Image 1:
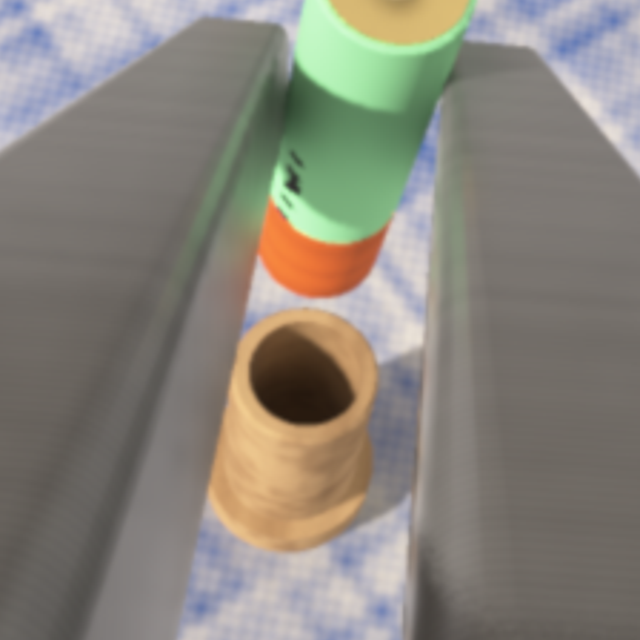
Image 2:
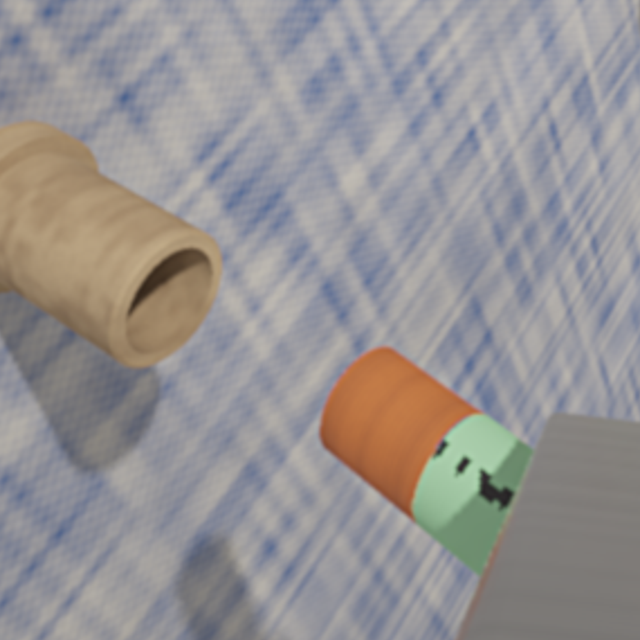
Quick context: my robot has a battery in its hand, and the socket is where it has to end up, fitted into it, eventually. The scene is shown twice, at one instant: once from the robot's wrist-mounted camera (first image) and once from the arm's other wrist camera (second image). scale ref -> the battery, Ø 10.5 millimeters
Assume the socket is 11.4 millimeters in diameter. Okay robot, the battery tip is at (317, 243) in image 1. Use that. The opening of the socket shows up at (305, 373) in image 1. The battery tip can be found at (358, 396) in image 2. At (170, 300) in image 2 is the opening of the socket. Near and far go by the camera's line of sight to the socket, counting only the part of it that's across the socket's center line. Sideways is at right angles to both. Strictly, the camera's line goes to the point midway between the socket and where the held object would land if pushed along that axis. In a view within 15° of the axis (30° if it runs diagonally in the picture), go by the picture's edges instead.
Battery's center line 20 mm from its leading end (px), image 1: (347, 143)
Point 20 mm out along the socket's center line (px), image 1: (321, 285)
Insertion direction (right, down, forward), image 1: [-0.18, 0.45, 0.87]
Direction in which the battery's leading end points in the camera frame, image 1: [-0.22, 0.37, 0.90]
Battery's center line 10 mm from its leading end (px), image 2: (432, 453)
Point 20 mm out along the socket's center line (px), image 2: (305, 383)
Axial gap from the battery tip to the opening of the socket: 25.8 mm
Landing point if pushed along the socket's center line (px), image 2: (180, 289)
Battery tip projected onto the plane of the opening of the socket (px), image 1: (297, 361)
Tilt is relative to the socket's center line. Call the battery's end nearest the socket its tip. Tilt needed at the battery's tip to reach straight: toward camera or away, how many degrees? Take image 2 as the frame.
Toward, 2°
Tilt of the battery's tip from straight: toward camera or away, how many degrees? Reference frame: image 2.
Away, 2°
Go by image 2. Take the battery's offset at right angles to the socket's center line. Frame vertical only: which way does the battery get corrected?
Toward the bottom
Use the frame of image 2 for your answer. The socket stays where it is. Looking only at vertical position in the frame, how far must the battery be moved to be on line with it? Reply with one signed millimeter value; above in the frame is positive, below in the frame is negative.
-1.4 mm
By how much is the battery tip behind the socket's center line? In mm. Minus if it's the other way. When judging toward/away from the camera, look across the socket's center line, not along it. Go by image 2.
0.4
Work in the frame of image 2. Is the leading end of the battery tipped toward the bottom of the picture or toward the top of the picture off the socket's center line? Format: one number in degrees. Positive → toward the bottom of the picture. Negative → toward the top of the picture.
-5
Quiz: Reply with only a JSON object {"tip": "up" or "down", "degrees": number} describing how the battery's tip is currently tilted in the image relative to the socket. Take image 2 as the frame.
{"tip": "up", "degrees": 5}
